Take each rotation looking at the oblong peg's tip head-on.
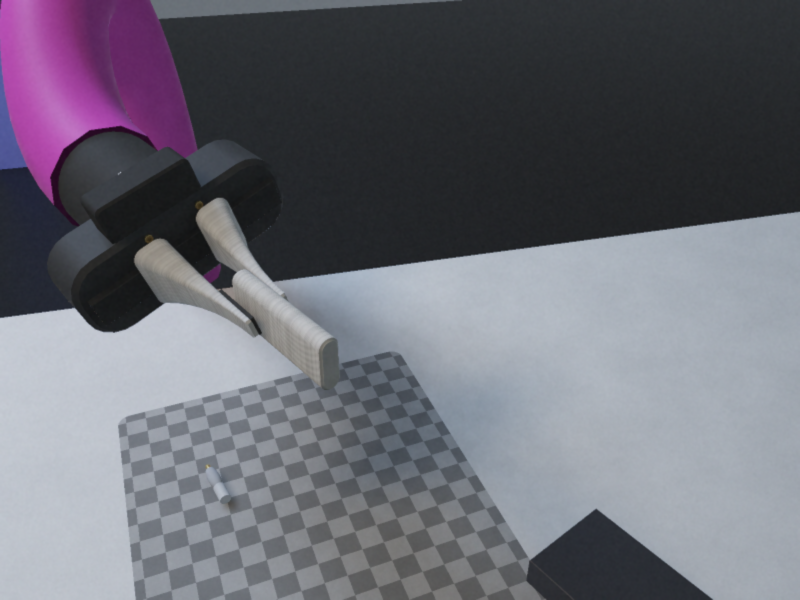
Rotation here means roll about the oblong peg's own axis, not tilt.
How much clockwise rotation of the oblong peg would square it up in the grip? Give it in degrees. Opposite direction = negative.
-17

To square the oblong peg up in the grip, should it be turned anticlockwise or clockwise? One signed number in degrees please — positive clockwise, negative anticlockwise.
-17
